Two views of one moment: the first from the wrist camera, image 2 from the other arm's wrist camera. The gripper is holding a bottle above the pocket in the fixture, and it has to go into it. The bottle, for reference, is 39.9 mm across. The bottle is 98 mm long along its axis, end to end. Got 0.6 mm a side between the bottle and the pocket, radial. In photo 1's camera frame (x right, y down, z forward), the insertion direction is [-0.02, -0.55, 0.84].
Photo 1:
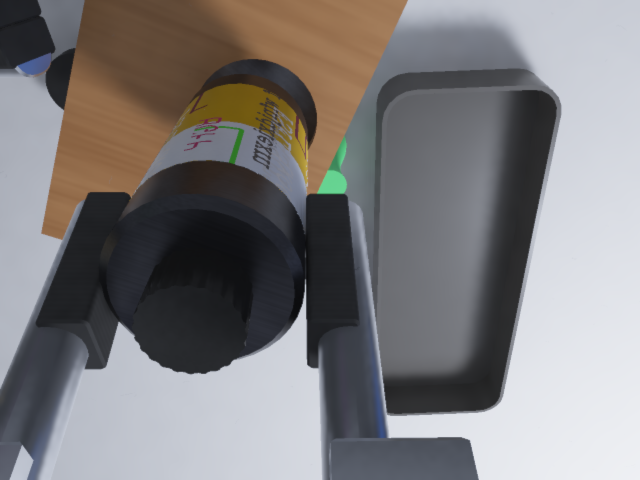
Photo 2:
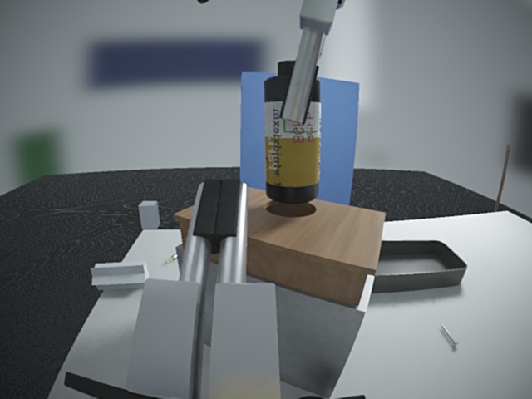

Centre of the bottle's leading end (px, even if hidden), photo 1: [246, 134]
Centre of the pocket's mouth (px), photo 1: [256, 120]
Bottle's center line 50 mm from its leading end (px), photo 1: [225, 205]
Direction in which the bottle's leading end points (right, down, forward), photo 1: [-0.01, -0.51, 0.86]
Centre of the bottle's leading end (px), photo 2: [292, 195]
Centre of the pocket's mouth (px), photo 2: [290, 207]
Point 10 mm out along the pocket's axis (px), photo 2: [291, 195]
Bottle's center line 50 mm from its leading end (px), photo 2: [292, 129]
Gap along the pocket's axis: 10 mm
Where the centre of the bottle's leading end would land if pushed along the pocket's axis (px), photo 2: [291, 208]
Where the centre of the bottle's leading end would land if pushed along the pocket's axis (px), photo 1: [248, 122]
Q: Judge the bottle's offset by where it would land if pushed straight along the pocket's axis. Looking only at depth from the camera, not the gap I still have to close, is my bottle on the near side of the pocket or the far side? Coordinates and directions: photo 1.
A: It's on the far side.
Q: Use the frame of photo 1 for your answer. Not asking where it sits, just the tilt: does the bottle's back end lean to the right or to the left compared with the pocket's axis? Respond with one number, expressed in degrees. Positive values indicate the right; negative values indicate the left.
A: -1.3
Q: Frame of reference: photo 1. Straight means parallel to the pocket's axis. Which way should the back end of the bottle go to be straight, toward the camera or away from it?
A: Away from the camera, by 2.3°.
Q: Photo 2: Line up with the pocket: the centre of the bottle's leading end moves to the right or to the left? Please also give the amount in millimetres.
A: Left, 1 mm
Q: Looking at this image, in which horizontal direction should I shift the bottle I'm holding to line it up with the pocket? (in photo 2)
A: To the left.
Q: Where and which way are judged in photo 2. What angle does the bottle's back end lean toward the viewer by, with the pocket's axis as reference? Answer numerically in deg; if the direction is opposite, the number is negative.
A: 0.7
